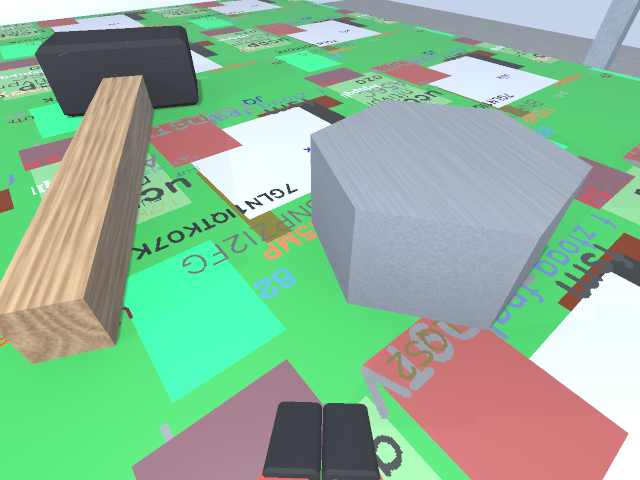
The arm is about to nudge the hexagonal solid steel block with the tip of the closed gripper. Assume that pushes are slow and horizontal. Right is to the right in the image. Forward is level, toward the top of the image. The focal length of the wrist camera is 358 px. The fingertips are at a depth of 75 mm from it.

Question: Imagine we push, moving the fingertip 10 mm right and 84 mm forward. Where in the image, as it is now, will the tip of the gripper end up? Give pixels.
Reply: [348, 199]

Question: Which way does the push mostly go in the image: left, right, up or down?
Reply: up

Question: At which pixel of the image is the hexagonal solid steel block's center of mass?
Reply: [429, 198]

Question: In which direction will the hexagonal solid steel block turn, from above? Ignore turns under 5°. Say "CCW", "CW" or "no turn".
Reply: CW
